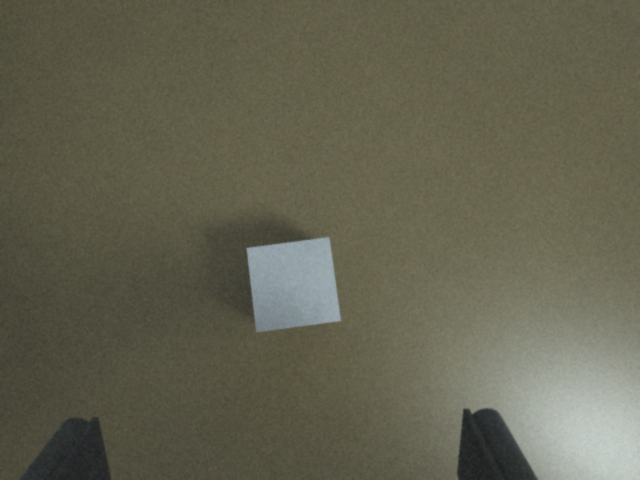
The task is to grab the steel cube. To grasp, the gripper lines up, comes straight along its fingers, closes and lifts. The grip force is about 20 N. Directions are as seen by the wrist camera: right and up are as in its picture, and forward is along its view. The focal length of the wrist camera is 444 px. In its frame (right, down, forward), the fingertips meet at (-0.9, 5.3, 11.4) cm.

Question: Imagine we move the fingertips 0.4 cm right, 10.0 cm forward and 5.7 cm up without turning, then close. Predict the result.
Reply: It's held firmly, and lifts cleanly.

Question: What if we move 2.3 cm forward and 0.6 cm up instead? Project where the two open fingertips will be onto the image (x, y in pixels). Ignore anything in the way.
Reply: (141, 395) and (436, 389)

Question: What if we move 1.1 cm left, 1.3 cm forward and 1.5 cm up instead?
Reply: (90, 374) and (407, 367)

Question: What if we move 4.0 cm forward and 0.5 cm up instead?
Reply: (161, 380) and (423, 374)

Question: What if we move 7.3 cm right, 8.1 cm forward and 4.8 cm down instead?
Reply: (361, 472) and (567, 467)
